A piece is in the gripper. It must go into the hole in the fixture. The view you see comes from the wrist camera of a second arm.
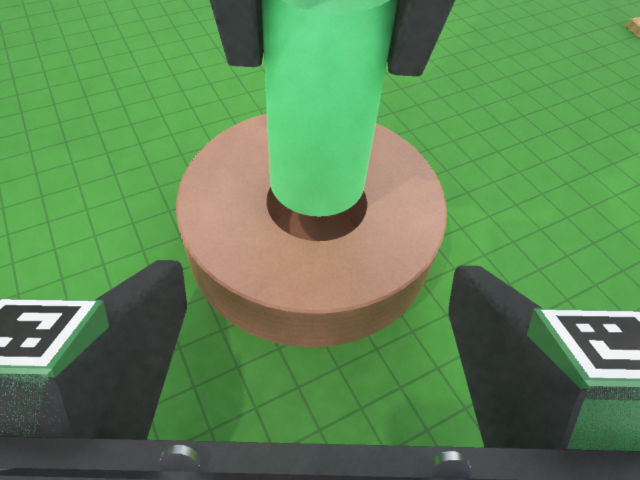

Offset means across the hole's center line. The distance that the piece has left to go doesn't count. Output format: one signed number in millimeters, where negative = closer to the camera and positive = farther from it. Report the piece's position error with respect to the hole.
3
